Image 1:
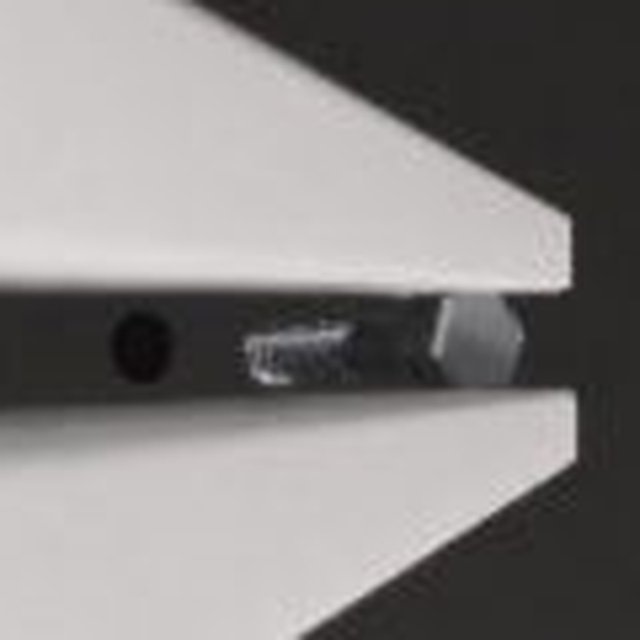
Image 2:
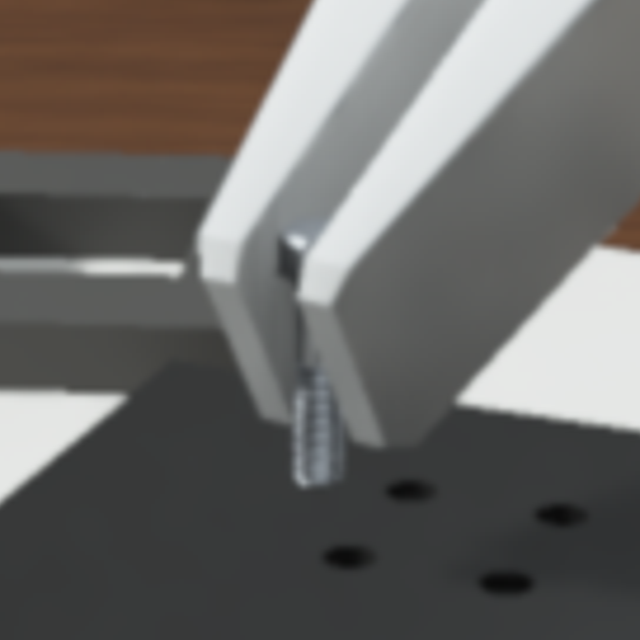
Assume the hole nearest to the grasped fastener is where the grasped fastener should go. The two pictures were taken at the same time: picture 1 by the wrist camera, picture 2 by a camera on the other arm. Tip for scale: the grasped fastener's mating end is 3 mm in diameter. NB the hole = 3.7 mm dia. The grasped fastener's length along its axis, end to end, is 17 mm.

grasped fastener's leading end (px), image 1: [266, 354]
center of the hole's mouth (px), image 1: [142, 347]
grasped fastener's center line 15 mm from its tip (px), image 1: [458, 342]
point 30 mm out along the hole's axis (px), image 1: [521, 337]
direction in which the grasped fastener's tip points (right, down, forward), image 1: [-0.65, 0.03, 0.76]
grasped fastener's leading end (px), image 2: [317, 477]
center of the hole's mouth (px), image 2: [349, 557]
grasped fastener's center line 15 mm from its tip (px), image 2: [319, 256]
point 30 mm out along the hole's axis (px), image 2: [350, 112]
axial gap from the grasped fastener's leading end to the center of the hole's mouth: 7 mm
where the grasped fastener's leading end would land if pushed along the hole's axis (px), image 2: [317, 571]
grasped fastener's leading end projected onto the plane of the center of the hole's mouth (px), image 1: [193, 355]
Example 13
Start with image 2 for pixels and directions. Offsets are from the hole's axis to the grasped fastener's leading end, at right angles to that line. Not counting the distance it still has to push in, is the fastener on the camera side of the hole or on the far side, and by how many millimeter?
On the camera side, 2 mm.
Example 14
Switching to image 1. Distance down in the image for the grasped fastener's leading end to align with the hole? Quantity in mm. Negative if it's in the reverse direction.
0
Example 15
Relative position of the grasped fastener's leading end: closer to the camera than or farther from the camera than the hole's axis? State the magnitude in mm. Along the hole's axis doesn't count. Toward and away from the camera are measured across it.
farther, 3 mm
